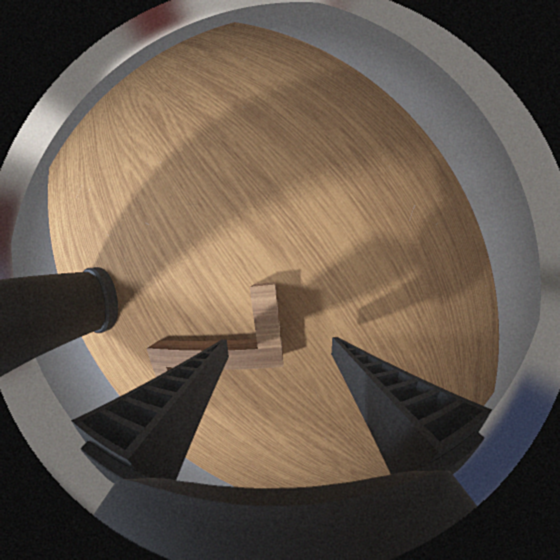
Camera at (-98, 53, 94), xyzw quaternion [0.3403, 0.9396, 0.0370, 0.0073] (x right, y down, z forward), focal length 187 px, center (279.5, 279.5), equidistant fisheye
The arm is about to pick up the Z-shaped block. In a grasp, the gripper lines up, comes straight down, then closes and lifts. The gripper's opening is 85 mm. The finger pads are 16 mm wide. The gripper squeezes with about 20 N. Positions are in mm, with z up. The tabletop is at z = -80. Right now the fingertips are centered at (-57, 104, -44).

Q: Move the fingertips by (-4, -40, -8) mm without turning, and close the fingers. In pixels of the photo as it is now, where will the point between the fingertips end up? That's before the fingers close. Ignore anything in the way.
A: (251, 306)

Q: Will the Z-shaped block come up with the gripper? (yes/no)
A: no
